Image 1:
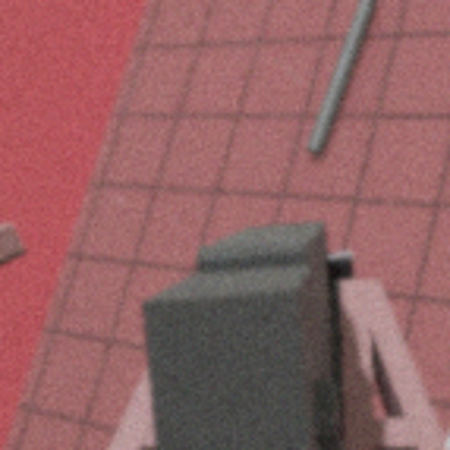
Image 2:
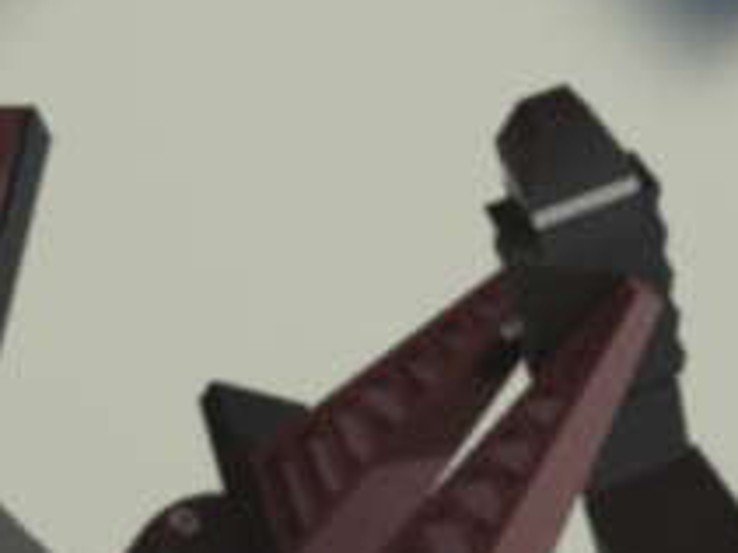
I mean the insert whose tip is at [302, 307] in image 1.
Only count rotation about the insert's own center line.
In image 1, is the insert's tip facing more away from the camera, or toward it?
Away
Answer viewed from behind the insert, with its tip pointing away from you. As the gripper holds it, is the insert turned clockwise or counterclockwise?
Counterclockwise
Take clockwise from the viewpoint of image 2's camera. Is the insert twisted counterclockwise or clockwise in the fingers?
Clockwise
